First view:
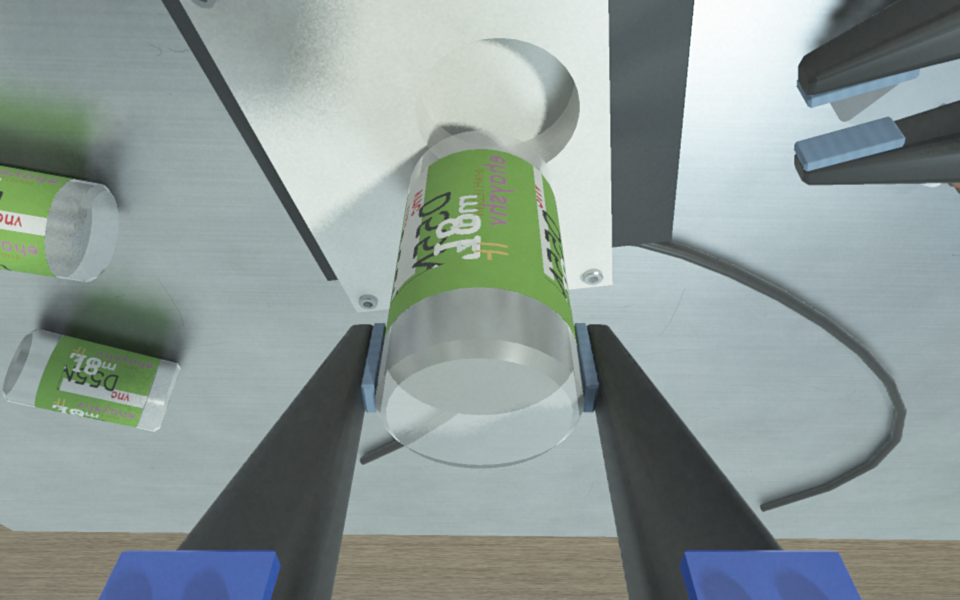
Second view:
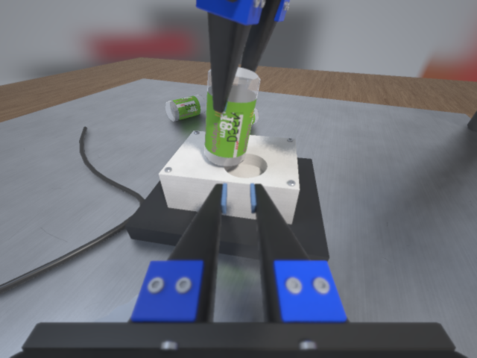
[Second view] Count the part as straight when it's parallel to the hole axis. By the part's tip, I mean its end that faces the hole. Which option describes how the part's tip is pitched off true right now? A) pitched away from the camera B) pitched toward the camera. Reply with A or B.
A
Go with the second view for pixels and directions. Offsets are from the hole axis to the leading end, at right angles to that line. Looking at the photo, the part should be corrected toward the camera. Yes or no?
Yes
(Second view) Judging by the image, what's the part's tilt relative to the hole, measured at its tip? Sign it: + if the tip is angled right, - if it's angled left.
-8°
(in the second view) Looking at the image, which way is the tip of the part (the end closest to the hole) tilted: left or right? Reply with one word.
left
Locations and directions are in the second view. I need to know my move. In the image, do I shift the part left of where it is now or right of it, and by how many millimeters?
Right of it, 17 mm
